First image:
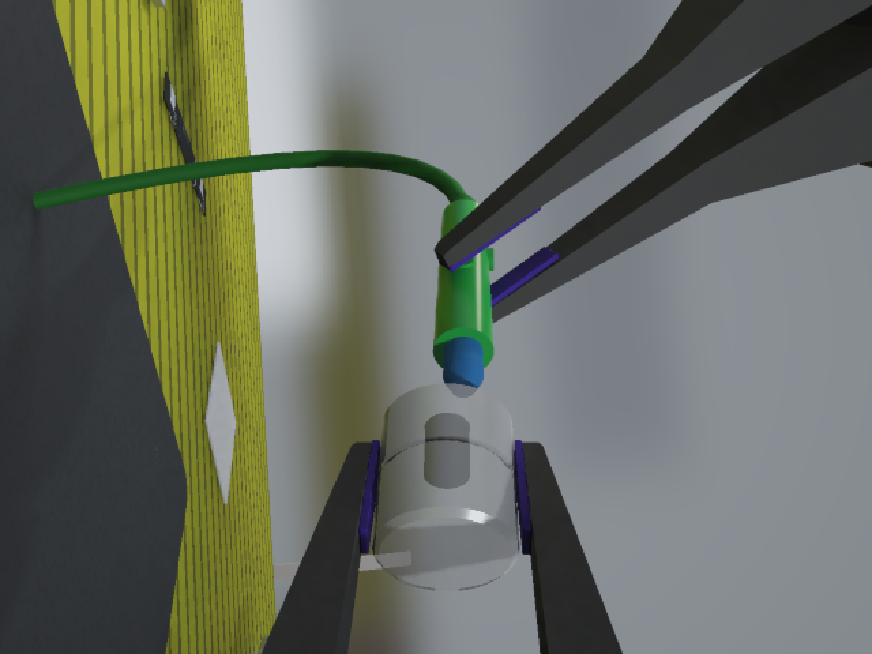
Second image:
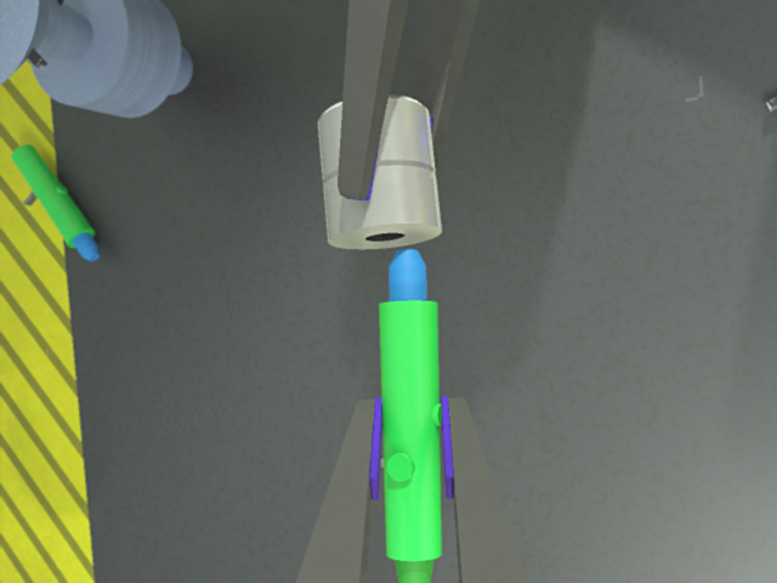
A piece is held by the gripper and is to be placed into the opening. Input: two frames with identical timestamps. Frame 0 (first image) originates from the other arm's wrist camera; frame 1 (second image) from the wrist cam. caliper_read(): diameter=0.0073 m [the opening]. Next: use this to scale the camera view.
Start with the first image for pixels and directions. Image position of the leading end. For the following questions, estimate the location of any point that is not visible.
(463, 389)
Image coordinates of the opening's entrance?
(447, 428)
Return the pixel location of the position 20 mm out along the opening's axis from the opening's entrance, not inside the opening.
(448, 343)
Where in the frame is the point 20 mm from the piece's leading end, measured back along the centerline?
(463, 314)
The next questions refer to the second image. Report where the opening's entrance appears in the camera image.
(384, 237)
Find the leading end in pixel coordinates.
(407, 251)
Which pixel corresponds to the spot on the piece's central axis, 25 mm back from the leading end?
(410, 390)
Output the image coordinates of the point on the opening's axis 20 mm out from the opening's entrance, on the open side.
(395, 343)
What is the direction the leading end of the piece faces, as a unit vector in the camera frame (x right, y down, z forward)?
[-0.02, -0.99, 0.11]
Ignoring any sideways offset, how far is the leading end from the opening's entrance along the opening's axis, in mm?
4 mm
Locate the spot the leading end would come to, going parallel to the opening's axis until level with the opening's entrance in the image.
(404, 230)
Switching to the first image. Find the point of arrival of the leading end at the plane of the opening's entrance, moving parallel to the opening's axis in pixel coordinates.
(463, 407)
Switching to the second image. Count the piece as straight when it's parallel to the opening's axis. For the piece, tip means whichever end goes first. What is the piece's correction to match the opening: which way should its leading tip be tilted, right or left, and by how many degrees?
Left, 4 degrees
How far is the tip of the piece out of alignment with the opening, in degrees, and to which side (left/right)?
4 degrees, right
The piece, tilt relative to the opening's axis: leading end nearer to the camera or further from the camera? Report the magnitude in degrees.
1 deg nearer
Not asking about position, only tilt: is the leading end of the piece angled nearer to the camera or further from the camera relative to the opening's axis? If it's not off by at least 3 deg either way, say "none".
none
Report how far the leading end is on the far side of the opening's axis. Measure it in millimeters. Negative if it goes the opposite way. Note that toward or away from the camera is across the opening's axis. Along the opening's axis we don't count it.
-4
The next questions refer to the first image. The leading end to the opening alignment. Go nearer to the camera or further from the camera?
Further
